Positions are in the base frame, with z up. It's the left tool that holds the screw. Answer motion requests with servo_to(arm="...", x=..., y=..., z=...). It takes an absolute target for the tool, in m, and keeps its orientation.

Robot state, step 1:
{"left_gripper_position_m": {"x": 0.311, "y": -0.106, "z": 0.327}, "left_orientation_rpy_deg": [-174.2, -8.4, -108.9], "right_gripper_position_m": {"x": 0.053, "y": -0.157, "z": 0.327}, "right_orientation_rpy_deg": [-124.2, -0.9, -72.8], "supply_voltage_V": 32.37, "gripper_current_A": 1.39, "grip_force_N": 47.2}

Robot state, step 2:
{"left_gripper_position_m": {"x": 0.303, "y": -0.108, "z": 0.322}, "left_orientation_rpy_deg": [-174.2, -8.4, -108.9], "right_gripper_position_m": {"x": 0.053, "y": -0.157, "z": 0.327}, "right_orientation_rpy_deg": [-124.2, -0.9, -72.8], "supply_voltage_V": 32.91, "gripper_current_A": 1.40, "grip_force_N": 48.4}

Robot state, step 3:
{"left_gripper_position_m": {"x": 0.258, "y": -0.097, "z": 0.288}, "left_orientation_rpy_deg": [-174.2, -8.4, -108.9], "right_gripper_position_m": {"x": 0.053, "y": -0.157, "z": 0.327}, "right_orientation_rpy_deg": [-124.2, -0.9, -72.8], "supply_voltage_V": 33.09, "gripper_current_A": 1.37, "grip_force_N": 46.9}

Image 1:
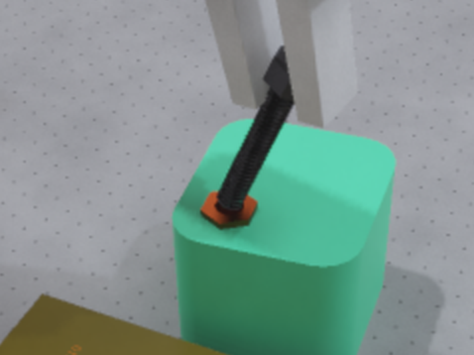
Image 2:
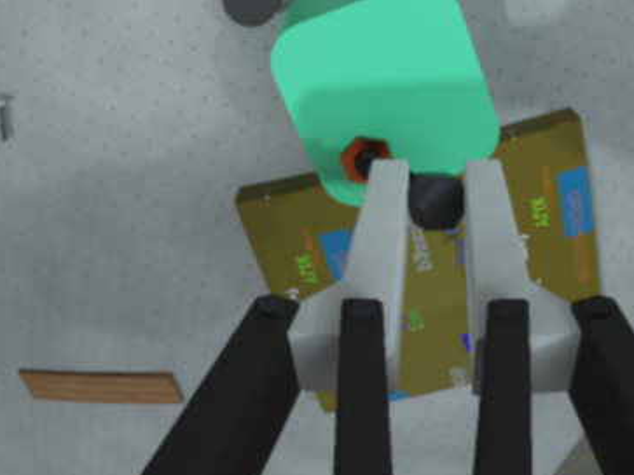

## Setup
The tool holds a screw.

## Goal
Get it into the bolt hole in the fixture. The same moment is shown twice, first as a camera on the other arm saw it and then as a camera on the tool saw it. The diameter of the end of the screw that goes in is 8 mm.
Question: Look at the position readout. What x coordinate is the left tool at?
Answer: 0.258 m
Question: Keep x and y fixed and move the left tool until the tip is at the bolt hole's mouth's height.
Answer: servo_to(arm="left", x=0.258, y=-0.097, z=0.286)
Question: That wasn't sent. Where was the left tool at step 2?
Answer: {"x": 0.303, "y": -0.108, "z": 0.322}
